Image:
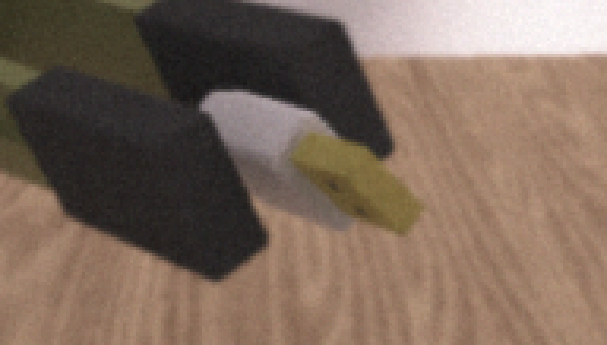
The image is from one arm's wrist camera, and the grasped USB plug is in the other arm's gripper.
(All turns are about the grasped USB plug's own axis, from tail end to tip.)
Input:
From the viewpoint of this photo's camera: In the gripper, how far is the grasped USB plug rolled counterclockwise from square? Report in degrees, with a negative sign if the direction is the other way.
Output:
19.9
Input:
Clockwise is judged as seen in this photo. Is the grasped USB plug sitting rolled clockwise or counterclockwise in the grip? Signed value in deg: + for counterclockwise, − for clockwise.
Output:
19.9
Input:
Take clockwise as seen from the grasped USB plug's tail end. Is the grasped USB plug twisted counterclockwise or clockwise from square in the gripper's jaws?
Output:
clockwise
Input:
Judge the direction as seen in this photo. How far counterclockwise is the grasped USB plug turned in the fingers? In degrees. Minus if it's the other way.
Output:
19.9
